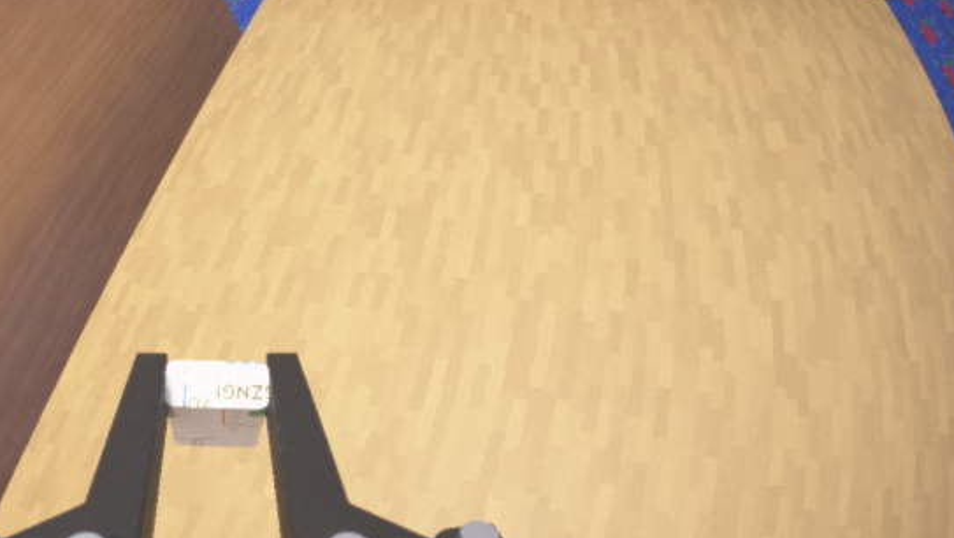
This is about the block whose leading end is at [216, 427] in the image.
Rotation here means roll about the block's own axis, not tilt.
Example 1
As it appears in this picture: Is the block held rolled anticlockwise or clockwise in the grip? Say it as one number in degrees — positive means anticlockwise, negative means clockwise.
-2

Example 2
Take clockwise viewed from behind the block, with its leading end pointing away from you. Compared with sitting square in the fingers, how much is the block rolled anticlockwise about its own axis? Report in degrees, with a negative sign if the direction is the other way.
-2
